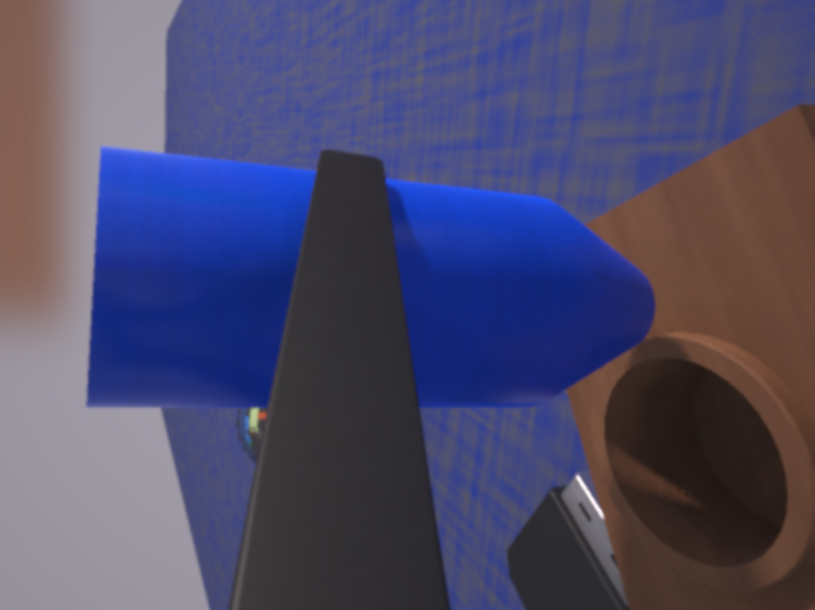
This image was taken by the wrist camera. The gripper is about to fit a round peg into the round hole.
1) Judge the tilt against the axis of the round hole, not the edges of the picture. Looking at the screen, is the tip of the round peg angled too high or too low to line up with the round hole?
Too low
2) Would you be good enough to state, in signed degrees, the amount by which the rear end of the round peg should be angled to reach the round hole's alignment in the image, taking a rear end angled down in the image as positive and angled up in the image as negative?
+9.1°
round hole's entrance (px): [682, 459]
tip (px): [619, 307]
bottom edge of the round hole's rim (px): [716, 566]
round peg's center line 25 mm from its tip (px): [481, 299]
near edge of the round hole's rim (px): [779, 453]
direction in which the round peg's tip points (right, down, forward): [0.95, 0.05, 0.30]
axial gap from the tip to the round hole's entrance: 7 mm
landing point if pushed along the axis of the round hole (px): [655, 301]
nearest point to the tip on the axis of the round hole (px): [646, 468]
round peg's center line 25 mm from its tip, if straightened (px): [484, 326]
